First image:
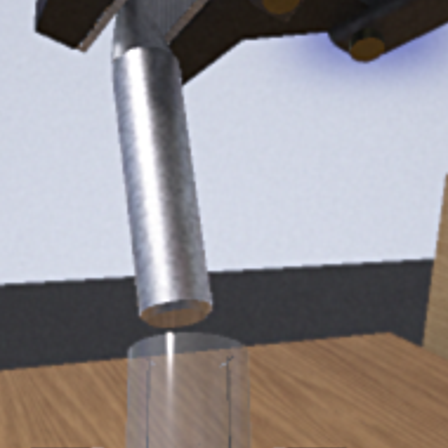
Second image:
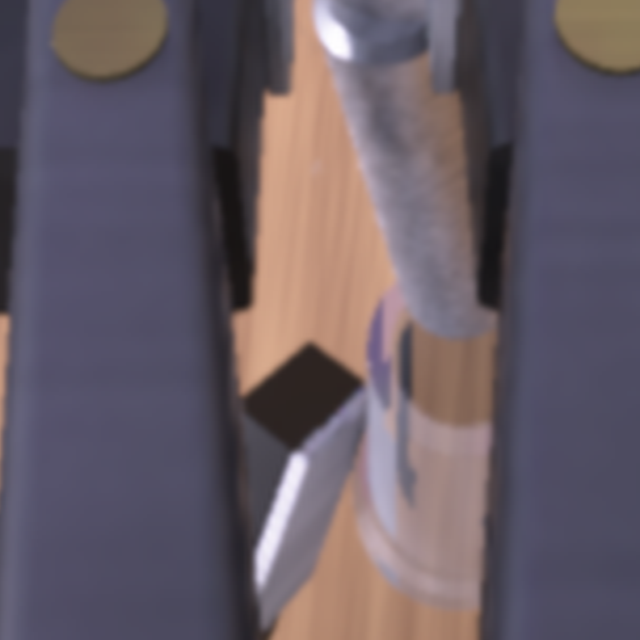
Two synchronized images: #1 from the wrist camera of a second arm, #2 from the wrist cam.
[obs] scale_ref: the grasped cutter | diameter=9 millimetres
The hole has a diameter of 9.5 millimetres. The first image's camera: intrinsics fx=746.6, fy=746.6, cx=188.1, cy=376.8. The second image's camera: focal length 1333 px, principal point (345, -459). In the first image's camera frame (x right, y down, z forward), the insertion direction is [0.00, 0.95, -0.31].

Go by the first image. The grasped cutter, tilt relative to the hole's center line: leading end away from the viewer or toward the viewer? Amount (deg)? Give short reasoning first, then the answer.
Leading end at (177, 318)
30 mm back along its center line: (149, 100)
If it were straight, that would be at (178, 113)
The difference has a component of 15.1 px toward the viewer
At about 4.92 px/mm, that's 15.1 / 4.92 = 3.1 mm
Its tail end leans asin(3.1 / 30) = 6° that way, so its leading end points away from the viewer
Final answer: Away, 6 degrees
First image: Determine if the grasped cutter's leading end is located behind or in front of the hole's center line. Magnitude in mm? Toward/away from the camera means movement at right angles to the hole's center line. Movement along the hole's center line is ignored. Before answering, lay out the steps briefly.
The first image: leading end at (177, 318), hole at (188, 354)
The second image: leading end at (460, 280), hole at (460, 351)
Let g be the gap along the axis, d the offset away from the first image's camera, and s the offset to the right in the first image
s ≈ -1.4 mm
In the first image it looks 4.4 mm out along the axis: 0.94 g - 0.34 d = 4.4
In the second image it looks 4.5 mm out along the axis: 0.41 g + 0.82 d - 0.4 s = 4.5
Solving: g = 5.4 mm, d = 2.1 mm
Final answer: Behind, 2.1 mm
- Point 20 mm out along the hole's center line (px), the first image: (188, 205)
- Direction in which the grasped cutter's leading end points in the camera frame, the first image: [0.12, 0.97, -0.21]
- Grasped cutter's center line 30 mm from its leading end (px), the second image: (398, 42)
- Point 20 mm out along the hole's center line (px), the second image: (470, 206)
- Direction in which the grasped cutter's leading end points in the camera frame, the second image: [0.18, 0.80, 0.57]
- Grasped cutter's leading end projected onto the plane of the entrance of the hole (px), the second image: (458, 316)
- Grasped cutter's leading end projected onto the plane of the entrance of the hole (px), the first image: (176, 360)
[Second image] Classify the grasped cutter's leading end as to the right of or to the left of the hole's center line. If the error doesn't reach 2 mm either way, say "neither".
neither
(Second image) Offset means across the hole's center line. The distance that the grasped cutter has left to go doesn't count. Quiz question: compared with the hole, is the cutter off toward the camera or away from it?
Away from it
